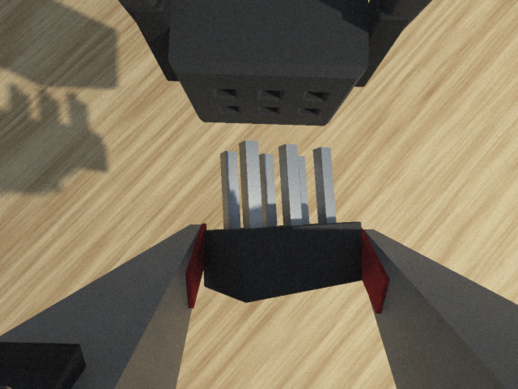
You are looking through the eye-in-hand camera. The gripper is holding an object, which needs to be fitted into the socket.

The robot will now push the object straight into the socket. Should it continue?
No. Swing the object's back end 5 deg left, pivoting on its leading end. Twist it 29 deg counterclockwise, as seen from its back end. Move the object 1.9 mm left and 1.4 mm closer to the camera. Then slide it straight in.
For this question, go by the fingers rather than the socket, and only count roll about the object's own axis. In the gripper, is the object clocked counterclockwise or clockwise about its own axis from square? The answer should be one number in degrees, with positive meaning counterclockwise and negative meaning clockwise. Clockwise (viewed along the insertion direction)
-29
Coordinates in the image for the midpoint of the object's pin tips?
[275, 150]
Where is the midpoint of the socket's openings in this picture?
[269, 103]
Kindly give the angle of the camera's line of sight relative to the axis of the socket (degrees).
69
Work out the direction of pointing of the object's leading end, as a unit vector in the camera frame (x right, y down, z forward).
[-0.06, -0.99, 0.09]
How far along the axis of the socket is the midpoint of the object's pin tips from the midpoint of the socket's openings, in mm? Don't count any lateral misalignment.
13.2 mm
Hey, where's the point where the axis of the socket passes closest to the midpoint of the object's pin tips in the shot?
[268, 149]
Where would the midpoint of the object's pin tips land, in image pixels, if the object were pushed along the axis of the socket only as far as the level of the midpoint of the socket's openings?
[276, 105]
